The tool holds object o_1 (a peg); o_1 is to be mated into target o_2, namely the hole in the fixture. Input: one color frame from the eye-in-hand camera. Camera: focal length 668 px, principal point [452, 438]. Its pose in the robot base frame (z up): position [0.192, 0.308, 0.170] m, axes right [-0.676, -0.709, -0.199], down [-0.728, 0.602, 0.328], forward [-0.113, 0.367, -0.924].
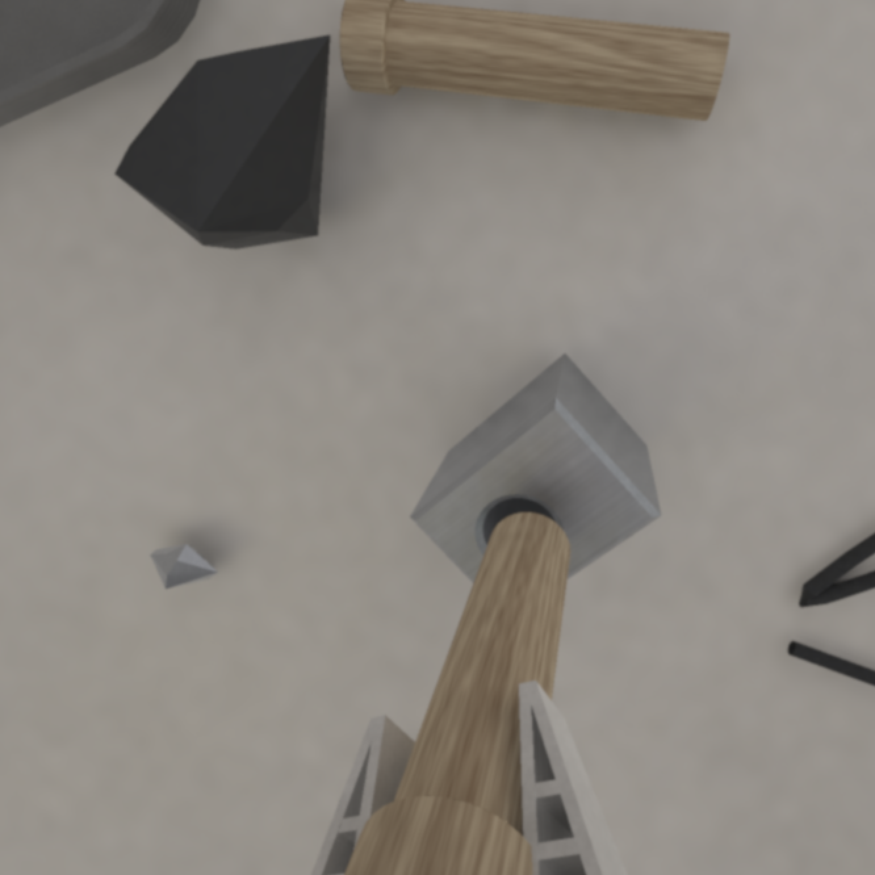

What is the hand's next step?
Move the peg 3.0 mm left and 3.1 mm away from the camera. Then slide it straight in.
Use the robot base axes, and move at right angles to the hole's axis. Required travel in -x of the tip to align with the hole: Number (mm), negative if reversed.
-0.4
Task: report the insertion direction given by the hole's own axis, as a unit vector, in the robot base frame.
[0.00, 0.00, -1.00]
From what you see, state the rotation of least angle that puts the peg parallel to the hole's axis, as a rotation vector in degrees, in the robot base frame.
[2, -1, 0]
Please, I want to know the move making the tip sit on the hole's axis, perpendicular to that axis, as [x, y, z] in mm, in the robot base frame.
[0.4, 4.3, 0.0]
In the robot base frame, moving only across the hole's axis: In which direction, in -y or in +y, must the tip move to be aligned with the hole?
+y
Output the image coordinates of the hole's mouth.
[519, 535]
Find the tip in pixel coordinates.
[529, 549]
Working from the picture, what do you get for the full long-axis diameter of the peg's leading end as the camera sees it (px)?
82
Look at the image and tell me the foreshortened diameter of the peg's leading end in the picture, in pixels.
70
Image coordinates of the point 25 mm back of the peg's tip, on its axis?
[513, 613]
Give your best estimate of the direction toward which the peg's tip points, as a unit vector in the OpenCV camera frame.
[0.23, -0.34, 0.91]
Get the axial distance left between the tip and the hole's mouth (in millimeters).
11.0
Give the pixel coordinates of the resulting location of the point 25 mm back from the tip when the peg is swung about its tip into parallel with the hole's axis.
[517, 612]
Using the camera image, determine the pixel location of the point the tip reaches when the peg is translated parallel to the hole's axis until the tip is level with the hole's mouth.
[533, 527]
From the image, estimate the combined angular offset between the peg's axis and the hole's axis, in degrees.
2
